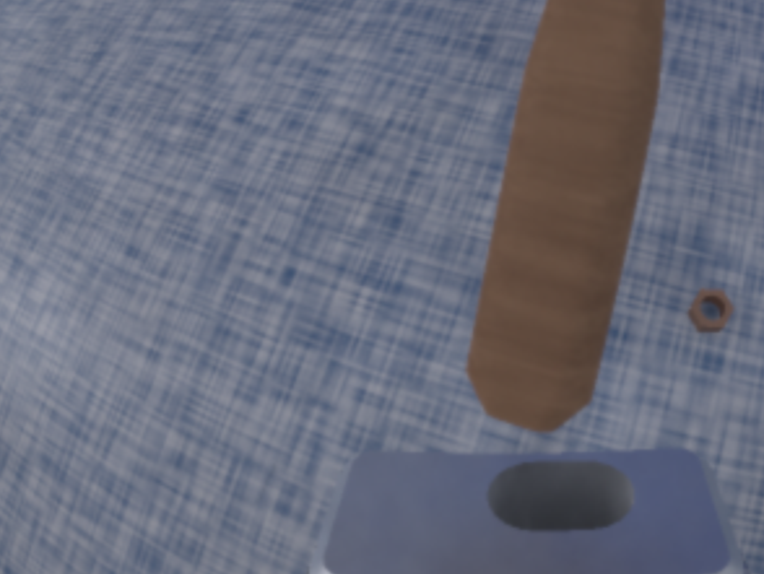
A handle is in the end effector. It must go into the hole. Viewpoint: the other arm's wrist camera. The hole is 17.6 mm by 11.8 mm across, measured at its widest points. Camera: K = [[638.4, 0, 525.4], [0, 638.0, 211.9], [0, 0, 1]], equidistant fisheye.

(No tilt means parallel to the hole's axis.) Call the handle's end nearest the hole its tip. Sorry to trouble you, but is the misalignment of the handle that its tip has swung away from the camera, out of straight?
No
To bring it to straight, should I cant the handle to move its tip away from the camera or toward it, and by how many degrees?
Tip away from the camera, 16°
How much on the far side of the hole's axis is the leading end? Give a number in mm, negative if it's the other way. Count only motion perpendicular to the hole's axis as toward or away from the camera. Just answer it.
-0.3
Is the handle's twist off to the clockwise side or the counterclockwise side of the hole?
clockwise
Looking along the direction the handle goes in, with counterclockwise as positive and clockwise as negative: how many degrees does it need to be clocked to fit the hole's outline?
20°
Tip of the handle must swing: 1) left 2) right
2
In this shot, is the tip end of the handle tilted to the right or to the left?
It's tilted to the left.
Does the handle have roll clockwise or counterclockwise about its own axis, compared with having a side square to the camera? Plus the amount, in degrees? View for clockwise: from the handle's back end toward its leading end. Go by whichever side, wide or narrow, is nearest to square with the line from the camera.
14 degrees clockwise
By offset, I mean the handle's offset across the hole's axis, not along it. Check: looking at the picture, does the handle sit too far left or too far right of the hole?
Too far left
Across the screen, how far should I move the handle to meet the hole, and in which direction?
4.6 mm to the right
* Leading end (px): (520, 417)
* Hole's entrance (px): (561, 494)
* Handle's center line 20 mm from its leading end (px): (559, 236)
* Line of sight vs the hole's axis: 44 degrees
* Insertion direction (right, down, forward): [0.01, 0.93, 0.36]
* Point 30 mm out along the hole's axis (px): (567, 270)
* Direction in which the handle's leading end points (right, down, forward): [-0.20, 0.98, 0.09]
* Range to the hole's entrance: 7.8 cm
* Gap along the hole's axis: 12.4 mm
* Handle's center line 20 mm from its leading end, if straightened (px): (518, 248)
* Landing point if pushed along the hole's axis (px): (522, 495)
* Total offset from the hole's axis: 4.6 mm
